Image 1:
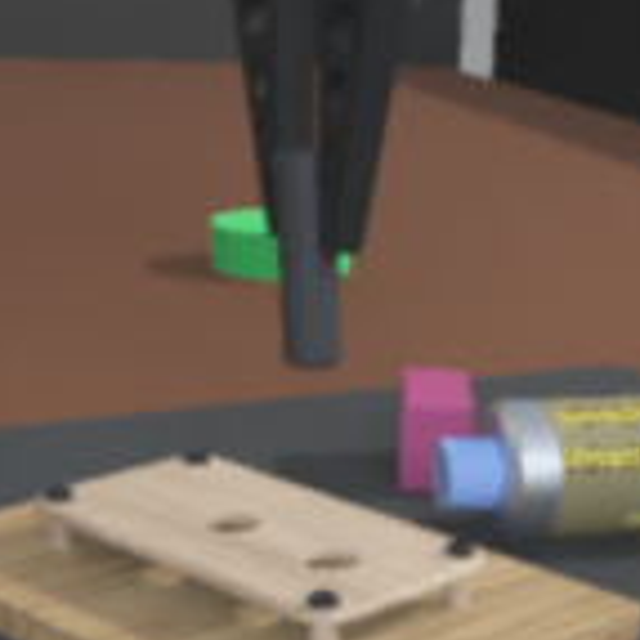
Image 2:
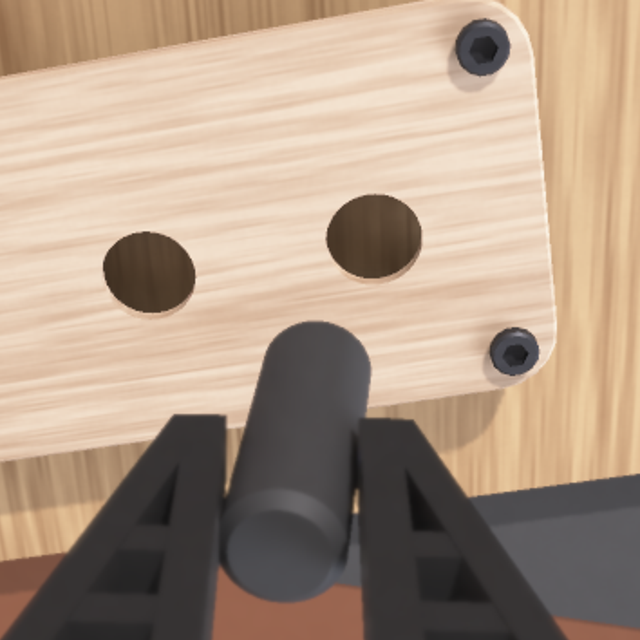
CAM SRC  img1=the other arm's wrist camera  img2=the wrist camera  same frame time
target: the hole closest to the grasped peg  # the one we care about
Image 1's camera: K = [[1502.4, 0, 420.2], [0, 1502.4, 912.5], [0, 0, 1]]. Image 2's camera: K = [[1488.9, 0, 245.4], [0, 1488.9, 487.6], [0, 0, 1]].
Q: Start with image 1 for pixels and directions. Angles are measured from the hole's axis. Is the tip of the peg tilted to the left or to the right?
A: The tip is tilted to the right.

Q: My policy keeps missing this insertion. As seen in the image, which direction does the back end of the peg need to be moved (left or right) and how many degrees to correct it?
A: Right, 2 degrees

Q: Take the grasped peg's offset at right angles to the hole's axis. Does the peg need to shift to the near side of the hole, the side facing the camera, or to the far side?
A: near

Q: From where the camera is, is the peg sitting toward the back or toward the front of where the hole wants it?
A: back

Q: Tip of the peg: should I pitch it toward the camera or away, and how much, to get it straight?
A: Away, 5°
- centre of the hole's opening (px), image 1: (330, 558)
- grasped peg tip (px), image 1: (312, 365)
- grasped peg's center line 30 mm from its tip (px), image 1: (305, 180)
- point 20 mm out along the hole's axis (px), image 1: (331, 453)
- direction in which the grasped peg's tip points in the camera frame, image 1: [0.00, 0.88, 0.48]
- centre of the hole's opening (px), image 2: (374, 240)
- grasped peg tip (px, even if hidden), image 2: (317, 365)
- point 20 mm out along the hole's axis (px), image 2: (380, 310)
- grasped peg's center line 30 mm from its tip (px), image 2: (285, 524)
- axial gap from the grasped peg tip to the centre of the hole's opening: 34 mm
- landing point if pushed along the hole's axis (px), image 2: (316, 236)
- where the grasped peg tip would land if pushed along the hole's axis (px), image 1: (312, 547)

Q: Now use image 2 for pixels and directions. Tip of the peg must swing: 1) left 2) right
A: 1
